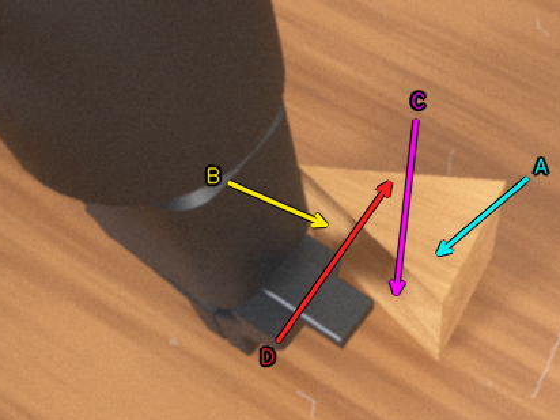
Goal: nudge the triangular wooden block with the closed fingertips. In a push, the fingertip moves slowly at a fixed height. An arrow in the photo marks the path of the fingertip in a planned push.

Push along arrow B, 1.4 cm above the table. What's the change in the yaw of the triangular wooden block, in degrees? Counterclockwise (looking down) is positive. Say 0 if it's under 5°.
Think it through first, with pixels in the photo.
The push goes from (229, 183) to (324, 224).
In the photo, it goes mostly right.
The center of mass is at (414, 252). Projected to the push's height, it's at (414, 263).
The push's line passes through the center of mass.
Pushing right, through the center of mass, slides it with almost no turn.
Answer: 0
